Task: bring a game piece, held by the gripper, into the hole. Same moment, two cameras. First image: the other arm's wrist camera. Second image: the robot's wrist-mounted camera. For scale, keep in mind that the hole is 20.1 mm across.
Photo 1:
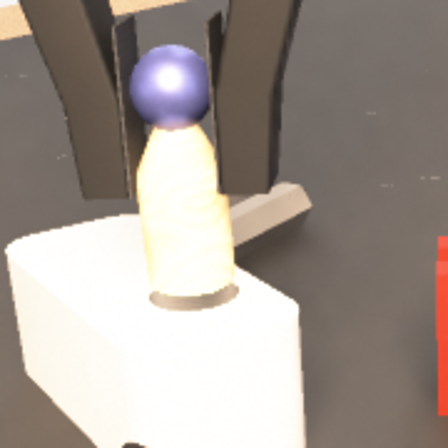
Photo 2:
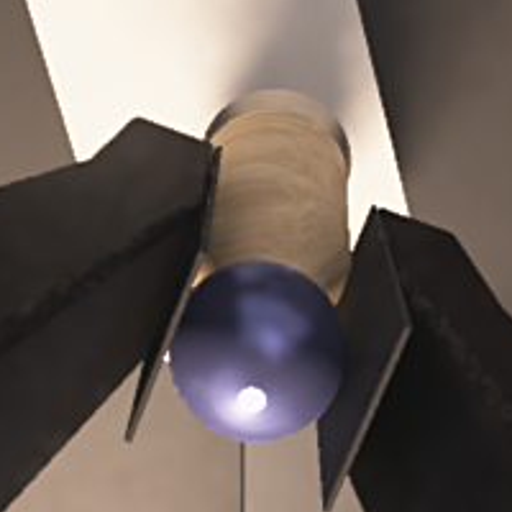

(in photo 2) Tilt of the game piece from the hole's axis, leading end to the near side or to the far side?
near side
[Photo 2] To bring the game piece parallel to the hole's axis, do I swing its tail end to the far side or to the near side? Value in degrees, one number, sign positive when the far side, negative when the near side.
-4
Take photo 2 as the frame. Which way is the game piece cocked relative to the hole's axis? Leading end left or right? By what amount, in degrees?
1° right
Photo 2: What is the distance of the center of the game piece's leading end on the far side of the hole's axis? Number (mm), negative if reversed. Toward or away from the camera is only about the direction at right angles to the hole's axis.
1
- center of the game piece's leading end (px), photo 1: [192, 278]
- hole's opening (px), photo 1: [194, 294]
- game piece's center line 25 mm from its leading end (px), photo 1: [180, 168]
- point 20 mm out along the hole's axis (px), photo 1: [185, 206]
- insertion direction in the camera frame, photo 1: [0.07, 0.88, 0.46]
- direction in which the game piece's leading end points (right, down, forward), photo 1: [0.07, 0.85, 0.52]
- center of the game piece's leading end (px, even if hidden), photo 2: [273, 176]
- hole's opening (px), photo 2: [275, 162]
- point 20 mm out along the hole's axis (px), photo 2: [272, 218]
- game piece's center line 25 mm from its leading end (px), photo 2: [264, 267]
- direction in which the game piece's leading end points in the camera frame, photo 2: [0.05, -0.34, 0.94]
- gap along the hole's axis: 4 mm
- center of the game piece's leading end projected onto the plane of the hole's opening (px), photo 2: [273, 166]
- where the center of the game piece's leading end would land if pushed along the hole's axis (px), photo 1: [193, 295]
